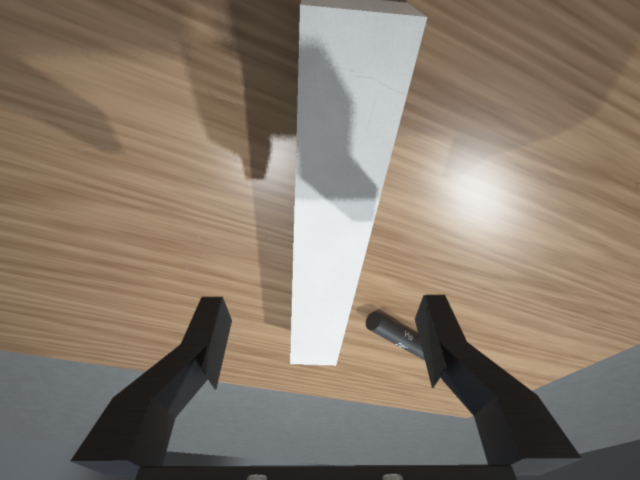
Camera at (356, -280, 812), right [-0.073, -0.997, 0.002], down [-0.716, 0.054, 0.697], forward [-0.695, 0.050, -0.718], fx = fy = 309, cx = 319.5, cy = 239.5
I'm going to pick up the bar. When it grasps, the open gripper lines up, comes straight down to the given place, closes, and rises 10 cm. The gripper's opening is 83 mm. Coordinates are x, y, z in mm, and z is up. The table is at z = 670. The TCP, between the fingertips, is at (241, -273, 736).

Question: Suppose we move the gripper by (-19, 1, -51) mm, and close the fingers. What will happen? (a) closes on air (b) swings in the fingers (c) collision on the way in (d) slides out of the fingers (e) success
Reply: e
